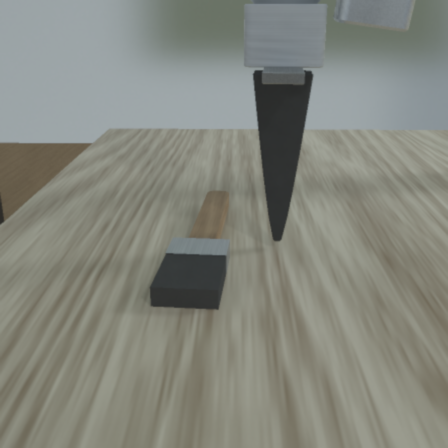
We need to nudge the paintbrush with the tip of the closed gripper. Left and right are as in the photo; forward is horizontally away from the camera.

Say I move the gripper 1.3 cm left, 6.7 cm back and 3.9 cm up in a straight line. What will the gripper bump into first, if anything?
Nothing
